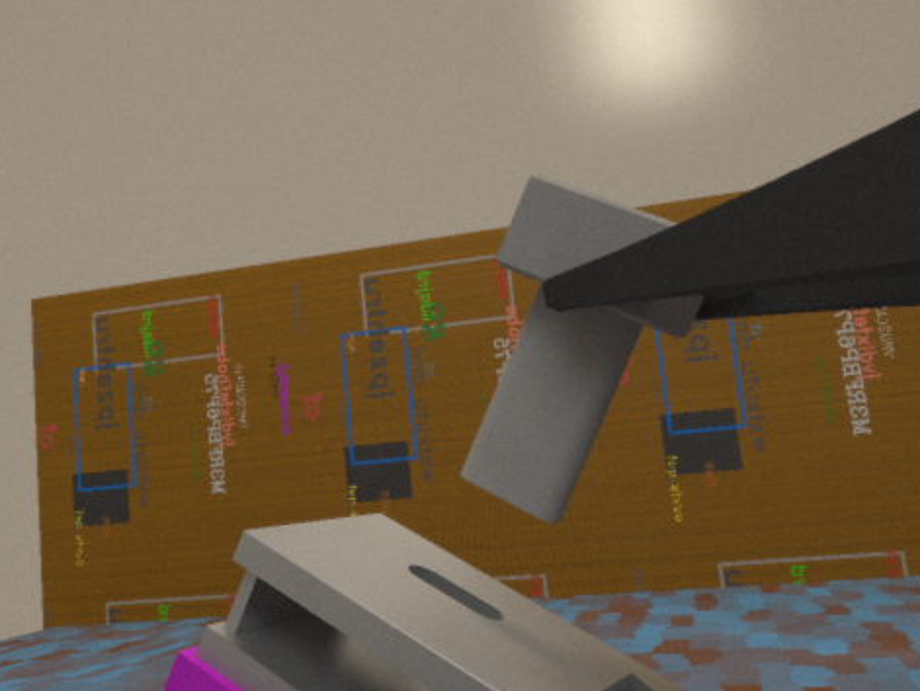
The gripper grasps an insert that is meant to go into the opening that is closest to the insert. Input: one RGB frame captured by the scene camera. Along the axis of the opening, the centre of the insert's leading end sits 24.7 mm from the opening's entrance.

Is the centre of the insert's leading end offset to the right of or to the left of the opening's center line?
Right
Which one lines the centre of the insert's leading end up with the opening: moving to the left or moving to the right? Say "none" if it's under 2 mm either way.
Left
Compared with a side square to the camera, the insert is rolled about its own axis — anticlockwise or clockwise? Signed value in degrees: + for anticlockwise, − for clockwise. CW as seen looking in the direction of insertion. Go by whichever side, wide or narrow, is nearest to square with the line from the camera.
-19
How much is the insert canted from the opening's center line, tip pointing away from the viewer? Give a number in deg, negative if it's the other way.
-2
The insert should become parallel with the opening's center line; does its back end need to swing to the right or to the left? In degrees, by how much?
0°
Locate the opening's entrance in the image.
(455,592)
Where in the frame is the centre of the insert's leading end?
(509,497)
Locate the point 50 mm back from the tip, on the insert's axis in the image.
(601,279)
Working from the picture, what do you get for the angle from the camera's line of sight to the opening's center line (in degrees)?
72°
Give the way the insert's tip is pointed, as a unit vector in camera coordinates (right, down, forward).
[-0.38, 0.92, 0.07]
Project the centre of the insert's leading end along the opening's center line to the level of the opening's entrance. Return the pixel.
(465,603)
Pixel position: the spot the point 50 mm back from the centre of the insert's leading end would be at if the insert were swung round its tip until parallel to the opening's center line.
(599,278)
